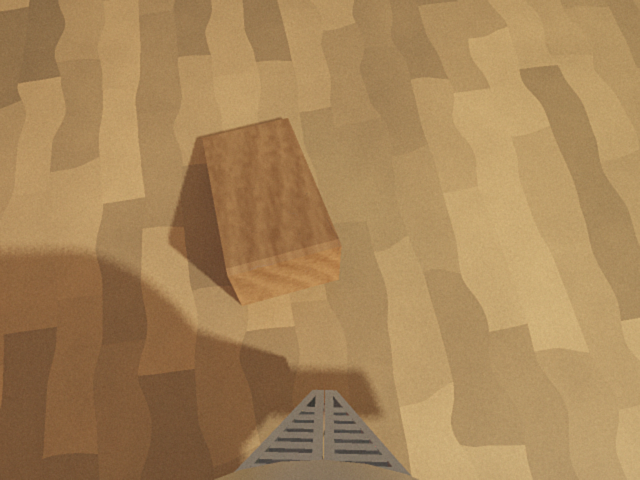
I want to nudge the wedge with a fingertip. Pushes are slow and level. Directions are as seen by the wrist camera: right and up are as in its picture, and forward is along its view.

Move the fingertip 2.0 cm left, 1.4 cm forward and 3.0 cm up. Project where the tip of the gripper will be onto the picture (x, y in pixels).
(248, 268)

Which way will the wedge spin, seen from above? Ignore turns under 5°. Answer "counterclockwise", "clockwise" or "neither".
clockwise

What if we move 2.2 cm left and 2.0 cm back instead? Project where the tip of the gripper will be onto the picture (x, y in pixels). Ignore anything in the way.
(210, 433)
